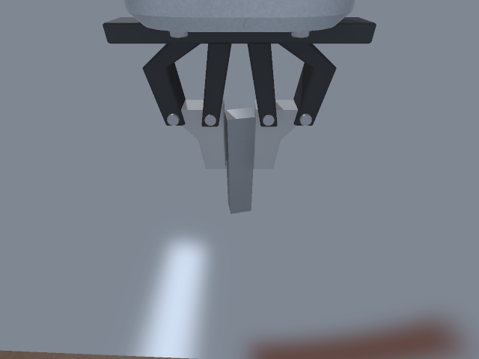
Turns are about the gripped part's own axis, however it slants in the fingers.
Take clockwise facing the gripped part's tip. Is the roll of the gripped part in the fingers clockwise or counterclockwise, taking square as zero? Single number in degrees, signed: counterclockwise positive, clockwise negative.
-12

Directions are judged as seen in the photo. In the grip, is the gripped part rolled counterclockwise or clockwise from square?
counterclockwise
